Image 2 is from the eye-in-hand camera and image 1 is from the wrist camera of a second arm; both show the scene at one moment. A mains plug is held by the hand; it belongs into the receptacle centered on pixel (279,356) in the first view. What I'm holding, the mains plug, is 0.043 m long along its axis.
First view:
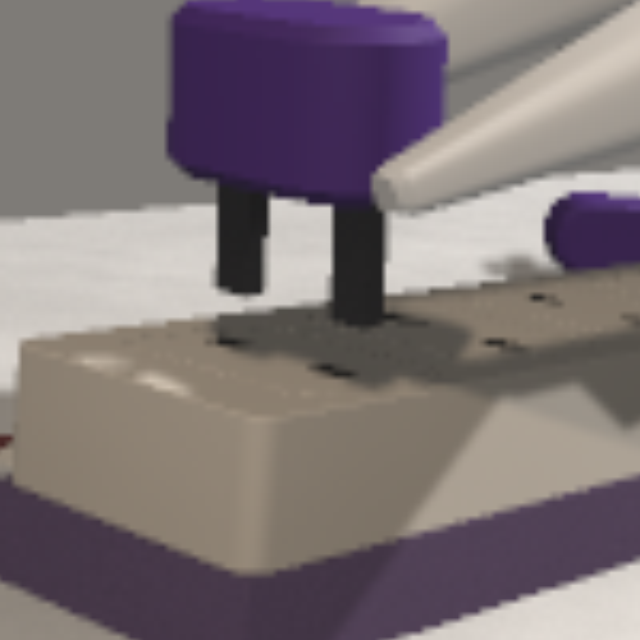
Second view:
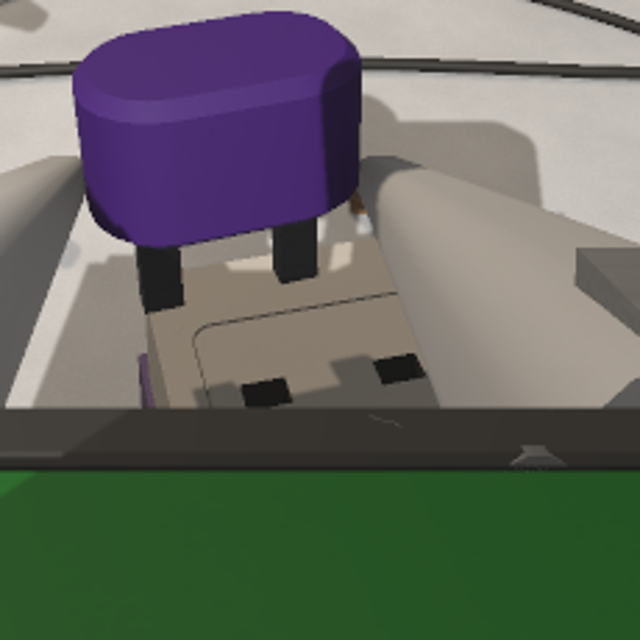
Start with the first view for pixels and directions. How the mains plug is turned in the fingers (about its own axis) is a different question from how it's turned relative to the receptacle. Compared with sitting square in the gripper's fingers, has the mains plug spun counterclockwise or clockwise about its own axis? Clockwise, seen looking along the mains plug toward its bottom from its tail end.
Counterclockwise

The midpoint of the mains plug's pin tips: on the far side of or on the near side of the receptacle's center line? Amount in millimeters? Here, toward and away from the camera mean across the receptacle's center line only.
Near side, 18 mm

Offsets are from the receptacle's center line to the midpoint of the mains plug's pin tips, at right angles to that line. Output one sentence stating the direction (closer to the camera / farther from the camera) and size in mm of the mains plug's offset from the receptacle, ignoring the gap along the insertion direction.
The mains plug is 18 mm closer to the camera.
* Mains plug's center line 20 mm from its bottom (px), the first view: (301, 170)
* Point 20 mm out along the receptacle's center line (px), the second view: (341, 289)

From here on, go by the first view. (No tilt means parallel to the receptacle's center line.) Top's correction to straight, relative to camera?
5° away from the camera.

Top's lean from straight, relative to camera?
5° toward the camera.
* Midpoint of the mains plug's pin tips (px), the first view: (296, 307)

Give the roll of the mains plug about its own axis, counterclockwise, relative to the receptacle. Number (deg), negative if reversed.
2
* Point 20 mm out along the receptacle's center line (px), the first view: (289, 227)
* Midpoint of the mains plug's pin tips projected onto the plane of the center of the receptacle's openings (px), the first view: (290, 385)

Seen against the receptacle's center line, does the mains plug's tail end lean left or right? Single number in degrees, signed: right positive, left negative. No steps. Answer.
-3

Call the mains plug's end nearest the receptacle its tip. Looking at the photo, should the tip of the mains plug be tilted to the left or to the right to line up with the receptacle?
To the left.

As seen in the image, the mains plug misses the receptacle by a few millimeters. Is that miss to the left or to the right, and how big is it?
To the right, 2 mm

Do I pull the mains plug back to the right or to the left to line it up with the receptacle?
left
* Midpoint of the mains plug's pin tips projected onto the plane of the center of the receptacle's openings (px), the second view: (229, 339)
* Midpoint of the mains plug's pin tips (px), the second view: (229, 289)
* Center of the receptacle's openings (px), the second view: (333, 381)
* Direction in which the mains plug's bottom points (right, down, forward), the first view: [-0.03, 0.97, 0.22]

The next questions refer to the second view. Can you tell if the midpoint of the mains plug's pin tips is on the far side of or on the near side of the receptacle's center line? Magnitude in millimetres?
Far side, 7 mm
